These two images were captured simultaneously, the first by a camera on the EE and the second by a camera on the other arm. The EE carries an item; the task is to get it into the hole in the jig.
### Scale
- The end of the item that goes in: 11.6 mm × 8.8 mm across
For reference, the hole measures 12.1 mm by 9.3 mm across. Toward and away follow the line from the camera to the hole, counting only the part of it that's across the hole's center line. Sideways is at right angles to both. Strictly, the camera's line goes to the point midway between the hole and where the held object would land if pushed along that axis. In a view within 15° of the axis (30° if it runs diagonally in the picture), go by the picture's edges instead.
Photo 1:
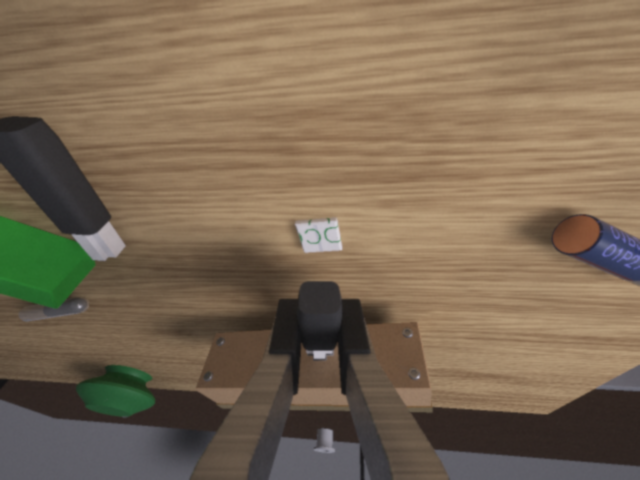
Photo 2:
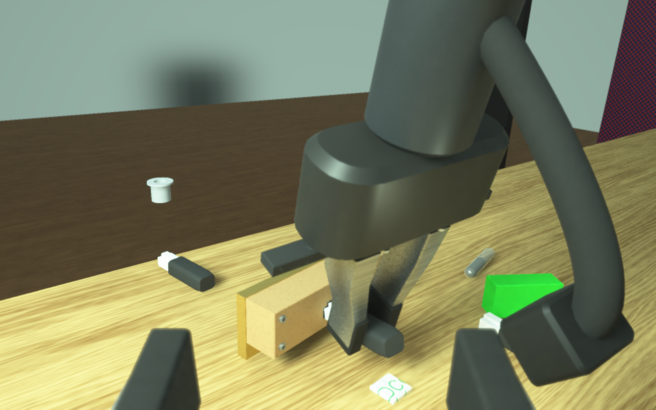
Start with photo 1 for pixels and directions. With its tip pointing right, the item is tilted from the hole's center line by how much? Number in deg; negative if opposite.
-8
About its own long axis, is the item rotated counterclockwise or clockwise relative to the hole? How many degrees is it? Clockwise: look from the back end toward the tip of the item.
3° counterclockwise
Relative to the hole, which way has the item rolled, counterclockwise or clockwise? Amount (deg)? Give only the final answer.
3° counterclockwise
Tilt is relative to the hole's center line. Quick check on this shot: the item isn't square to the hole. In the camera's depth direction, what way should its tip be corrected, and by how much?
Toward the camera, 16°
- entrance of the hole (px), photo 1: (320, 347)
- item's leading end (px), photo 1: (319, 346)
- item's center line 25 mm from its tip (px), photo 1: (319, 328)
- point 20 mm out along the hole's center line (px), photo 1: (308, 326)
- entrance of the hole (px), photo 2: (329, 309)
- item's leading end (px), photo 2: (332, 310)
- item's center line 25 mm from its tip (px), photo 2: (359, 325)
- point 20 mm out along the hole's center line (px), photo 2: (357, 322)
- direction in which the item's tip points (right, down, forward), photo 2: [-0.56, -0.16, 0.81]
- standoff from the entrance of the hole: 2 mm
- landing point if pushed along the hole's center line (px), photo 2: (329, 308)
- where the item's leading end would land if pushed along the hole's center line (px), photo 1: (320, 347)
